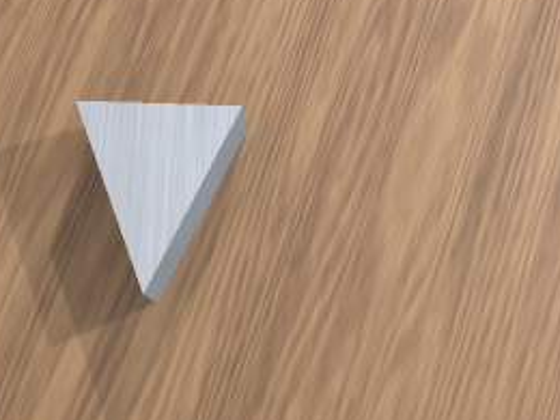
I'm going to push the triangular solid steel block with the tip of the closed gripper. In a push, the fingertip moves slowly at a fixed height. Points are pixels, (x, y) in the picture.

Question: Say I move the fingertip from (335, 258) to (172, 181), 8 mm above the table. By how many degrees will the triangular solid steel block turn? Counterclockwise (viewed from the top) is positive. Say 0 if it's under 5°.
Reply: 0
